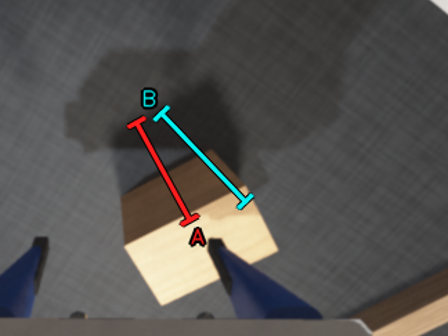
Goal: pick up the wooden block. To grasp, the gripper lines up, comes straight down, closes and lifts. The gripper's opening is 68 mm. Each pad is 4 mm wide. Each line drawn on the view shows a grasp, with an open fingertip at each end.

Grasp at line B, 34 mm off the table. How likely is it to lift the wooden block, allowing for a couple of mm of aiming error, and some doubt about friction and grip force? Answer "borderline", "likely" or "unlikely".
unlikely
